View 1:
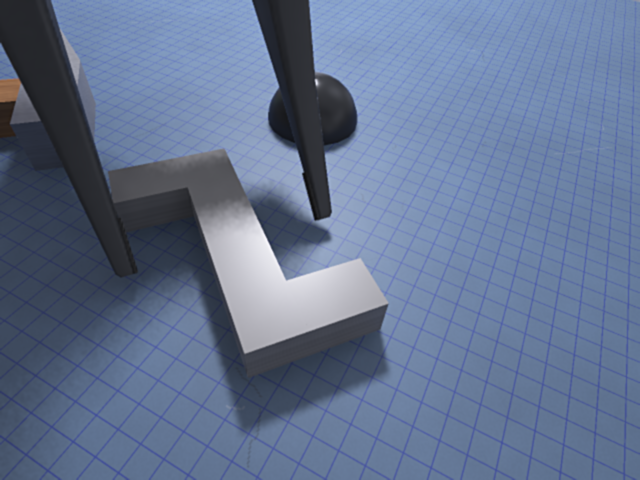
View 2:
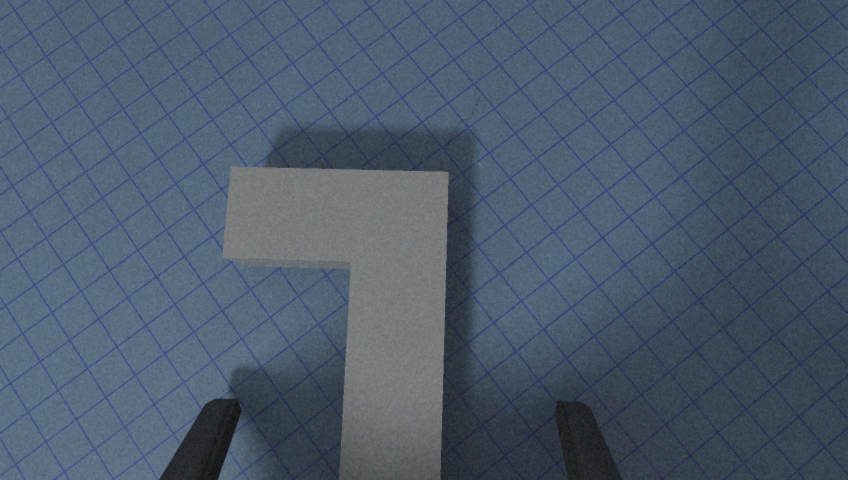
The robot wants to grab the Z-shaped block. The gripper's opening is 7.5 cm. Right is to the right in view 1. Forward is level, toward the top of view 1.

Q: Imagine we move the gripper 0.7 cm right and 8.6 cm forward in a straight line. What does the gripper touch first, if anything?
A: The Z-shaped block
